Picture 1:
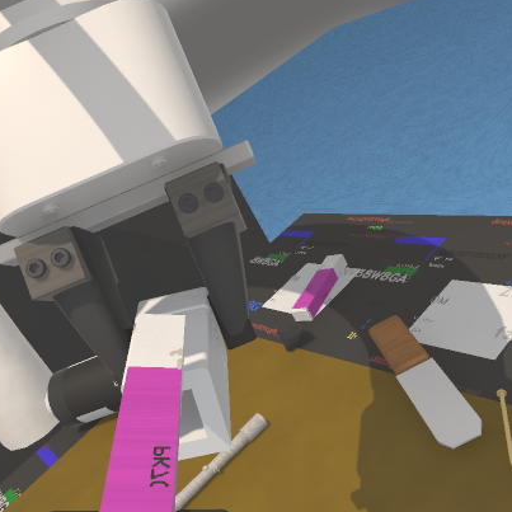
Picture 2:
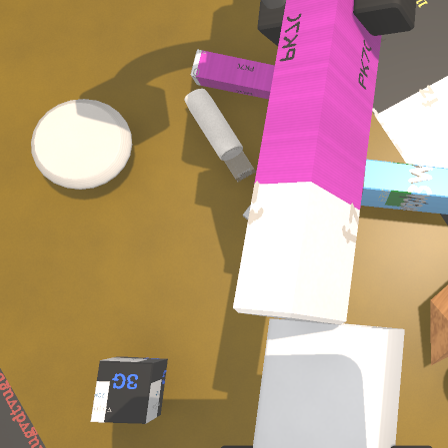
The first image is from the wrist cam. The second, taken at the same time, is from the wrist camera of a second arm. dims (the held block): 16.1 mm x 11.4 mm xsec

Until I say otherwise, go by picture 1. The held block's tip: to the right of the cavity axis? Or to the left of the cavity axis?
Left

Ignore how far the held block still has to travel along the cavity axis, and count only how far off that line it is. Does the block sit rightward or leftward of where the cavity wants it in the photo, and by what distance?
Leftward, 6 mm

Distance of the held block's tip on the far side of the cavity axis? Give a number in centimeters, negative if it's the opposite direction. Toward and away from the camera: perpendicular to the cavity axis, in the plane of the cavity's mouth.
-2.4

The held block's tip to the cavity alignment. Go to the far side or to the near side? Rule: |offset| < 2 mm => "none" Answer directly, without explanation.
Far side

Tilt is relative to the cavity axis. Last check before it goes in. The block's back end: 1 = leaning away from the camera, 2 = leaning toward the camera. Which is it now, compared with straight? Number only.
1

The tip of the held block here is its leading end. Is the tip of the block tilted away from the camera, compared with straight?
No

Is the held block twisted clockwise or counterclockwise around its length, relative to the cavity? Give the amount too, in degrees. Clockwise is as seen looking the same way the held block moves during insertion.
Clockwise, 17°

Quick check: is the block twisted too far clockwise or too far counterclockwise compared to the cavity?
clockwise

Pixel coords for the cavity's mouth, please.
(177, 418)

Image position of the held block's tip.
(161, 340)

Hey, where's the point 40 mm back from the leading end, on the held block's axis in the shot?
(146, 463)

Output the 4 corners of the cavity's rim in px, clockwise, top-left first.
(146, 398), (191, 388), (207, 437), (164, 446)

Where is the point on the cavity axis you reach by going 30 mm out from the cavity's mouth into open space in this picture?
(171, 508)

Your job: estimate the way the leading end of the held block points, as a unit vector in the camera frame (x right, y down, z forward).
[-0.03, -0.45, 0.89]

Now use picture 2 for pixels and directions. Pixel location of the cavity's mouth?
(344, 324)

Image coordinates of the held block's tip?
(292, 319)

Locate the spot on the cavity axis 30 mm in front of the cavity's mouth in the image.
(357, 190)

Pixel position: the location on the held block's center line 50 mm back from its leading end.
(331, 52)

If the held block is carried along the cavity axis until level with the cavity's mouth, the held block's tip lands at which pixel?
(291, 321)

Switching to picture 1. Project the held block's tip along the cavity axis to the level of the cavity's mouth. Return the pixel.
(161, 339)

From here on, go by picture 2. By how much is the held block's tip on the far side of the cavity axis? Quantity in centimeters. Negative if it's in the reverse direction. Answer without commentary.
-2.3

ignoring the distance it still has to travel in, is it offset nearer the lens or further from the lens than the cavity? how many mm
nearer the lens, 23 mm
